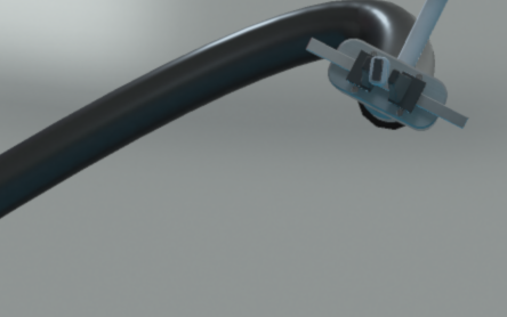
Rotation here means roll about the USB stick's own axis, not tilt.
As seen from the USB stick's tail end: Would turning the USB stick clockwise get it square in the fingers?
No
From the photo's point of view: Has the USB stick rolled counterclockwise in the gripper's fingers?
Yes
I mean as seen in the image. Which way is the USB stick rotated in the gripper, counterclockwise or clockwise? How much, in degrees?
Counterclockwise, 20 degrees
